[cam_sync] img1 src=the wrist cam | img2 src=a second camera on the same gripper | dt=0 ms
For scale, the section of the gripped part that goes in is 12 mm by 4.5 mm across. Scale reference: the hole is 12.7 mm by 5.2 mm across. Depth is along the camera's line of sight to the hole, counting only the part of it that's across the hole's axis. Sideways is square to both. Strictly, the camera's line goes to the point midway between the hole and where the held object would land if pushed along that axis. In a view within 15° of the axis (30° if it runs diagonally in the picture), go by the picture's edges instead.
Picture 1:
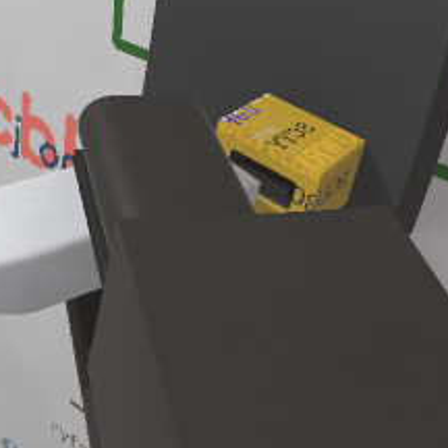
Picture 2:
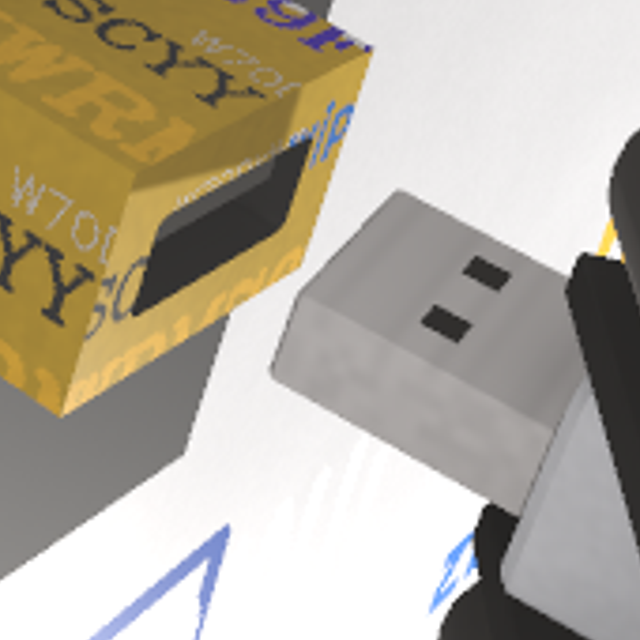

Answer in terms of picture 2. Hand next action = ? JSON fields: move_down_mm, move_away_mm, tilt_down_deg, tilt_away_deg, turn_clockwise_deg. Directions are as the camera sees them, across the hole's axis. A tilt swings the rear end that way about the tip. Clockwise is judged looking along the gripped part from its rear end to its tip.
{"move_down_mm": 0.5, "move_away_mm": -3.1, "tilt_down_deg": 3, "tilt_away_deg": -8, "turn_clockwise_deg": 0}
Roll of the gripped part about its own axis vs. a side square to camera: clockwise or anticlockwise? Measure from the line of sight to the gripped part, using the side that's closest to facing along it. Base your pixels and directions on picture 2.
anticlockwise
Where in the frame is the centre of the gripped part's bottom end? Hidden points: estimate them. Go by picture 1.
(230, 174)
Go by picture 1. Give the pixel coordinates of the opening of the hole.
(260, 179)
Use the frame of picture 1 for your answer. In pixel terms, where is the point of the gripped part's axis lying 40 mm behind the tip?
(5, 252)
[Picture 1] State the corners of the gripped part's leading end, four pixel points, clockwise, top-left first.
(207, 143), (261, 181), (254, 206), (201, 167)
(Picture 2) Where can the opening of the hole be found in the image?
(225, 223)
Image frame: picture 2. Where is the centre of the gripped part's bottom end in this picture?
(333, 277)
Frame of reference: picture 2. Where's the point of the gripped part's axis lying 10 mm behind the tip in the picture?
(540, 390)
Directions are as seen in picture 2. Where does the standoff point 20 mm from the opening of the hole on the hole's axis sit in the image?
(626, 473)
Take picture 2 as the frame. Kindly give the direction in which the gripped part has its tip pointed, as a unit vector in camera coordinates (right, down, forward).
[-0.85, -0.40, 0.35]
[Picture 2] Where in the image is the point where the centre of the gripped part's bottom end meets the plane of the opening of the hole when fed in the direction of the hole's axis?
(252, 227)
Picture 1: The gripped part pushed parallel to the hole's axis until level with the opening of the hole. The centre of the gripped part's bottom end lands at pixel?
(247, 164)
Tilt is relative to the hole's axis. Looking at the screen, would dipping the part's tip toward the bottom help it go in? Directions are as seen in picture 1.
No
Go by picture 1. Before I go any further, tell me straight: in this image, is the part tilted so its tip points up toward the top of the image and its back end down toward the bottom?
No
